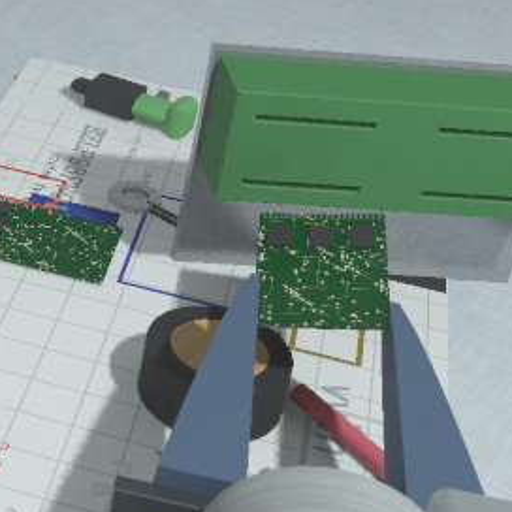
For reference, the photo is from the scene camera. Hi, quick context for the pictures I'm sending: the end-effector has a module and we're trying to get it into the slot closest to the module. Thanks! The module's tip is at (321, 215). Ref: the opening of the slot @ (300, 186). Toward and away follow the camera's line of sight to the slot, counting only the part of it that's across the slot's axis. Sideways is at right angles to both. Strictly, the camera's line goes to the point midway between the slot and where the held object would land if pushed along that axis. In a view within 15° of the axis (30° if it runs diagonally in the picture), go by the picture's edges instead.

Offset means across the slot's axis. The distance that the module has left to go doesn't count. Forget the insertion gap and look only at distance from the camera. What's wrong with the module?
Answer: Too far from the camera.
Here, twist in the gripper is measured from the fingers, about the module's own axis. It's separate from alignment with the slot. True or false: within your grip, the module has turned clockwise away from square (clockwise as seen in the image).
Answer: False
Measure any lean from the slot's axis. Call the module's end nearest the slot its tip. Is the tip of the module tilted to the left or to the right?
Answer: The tip is tilted to the right.
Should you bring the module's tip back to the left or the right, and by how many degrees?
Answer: The left, 14°
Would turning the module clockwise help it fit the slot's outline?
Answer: Yes.
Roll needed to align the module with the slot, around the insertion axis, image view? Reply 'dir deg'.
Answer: cw 13
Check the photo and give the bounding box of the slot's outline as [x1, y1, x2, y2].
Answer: [241, 180, 359, 192]
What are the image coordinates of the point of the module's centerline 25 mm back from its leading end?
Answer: (321, 252)
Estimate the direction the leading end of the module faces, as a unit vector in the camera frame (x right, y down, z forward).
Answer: [0.22, -0.45, 0.87]
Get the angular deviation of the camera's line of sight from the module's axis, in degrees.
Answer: 31
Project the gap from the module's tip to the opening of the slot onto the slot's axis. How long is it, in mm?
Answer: 14 mm
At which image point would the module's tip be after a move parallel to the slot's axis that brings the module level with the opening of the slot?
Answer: (311, 195)
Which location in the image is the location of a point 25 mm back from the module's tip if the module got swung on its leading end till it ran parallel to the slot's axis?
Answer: (341, 252)
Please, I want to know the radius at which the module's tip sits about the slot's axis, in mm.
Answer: 6
